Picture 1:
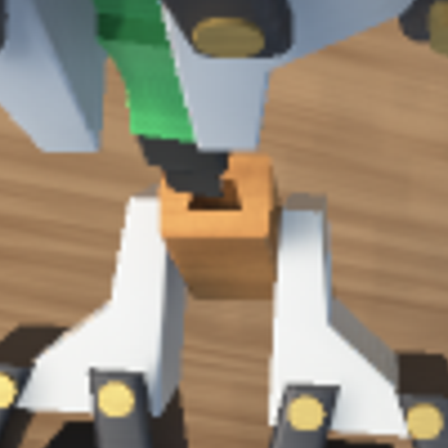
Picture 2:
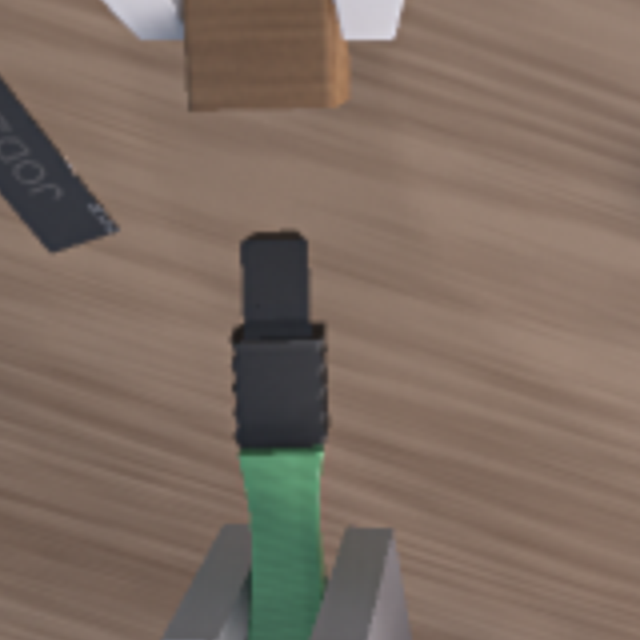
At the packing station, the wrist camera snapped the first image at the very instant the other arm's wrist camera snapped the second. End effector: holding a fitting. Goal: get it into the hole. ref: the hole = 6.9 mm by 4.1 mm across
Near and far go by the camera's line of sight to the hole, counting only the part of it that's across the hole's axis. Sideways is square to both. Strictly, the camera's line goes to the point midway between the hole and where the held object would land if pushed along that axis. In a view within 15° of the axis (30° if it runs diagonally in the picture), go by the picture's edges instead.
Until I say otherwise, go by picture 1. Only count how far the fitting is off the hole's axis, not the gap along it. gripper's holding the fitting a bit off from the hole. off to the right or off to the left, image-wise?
to the left

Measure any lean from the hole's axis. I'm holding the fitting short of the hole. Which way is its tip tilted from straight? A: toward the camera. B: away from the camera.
A

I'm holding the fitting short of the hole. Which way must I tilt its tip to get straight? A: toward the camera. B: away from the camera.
B

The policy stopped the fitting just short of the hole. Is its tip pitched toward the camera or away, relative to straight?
Its tip is pitched toward the camera.

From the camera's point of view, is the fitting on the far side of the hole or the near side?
The near side

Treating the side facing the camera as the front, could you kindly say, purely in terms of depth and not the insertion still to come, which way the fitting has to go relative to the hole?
Toward the back

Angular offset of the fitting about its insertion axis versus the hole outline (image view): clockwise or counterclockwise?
clockwise

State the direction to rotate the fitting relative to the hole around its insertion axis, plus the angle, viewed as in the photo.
counterclockwise, 8.5°

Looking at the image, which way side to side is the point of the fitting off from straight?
Left
